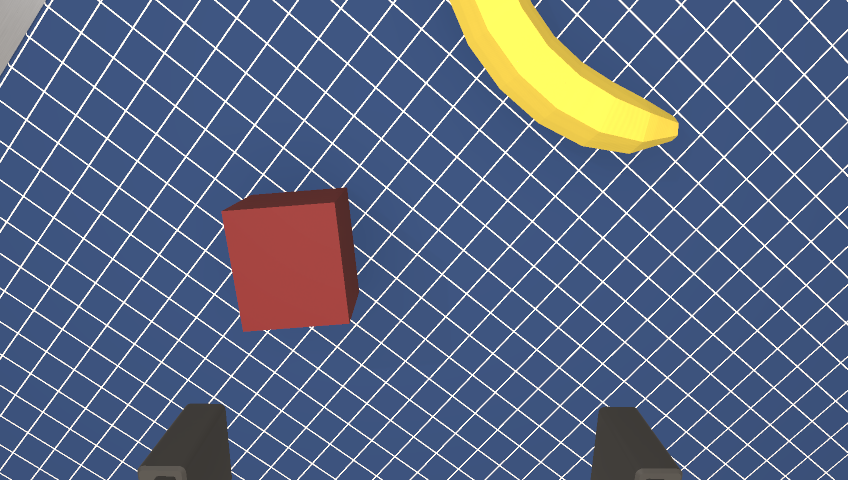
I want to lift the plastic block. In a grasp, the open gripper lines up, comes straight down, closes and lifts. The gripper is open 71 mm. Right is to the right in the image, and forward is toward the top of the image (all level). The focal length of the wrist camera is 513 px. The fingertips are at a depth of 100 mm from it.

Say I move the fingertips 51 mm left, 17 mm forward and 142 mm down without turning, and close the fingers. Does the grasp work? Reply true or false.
true

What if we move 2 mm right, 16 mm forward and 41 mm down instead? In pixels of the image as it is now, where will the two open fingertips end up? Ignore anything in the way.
(285, 290) and (555, 293)

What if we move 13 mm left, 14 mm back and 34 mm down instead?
(229, 405) and (496, 407)
